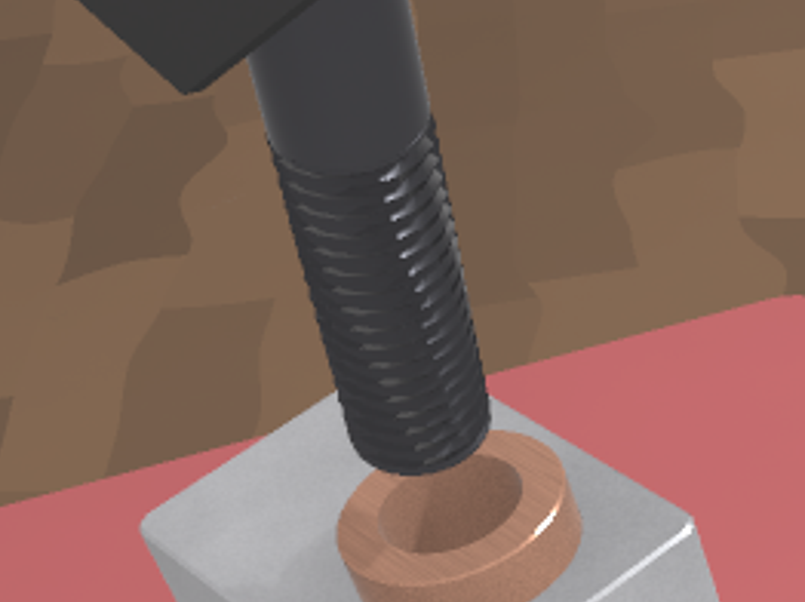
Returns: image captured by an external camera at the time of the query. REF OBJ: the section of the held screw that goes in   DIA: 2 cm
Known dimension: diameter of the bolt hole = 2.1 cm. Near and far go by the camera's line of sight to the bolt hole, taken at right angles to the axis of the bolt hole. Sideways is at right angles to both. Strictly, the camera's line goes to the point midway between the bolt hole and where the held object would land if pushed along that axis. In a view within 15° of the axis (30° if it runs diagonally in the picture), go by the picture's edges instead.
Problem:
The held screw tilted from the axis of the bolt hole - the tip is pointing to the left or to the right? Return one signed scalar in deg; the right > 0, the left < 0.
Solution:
-6

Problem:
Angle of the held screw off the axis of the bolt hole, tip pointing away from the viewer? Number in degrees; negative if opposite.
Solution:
+12

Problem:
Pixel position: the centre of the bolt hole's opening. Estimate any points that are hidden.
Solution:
[449, 503]

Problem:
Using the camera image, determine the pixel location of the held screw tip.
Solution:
[421, 425]

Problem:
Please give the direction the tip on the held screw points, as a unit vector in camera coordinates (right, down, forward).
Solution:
[-0.01, 0.63, 0.78]

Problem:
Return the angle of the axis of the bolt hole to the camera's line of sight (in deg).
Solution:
54 degrees

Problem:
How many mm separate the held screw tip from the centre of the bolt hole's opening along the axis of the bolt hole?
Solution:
14.0 mm

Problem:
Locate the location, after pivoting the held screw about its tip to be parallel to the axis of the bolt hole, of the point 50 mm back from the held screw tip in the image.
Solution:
[293, 112]

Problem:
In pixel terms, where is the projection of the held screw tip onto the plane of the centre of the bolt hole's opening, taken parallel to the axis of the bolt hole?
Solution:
[452, 502]
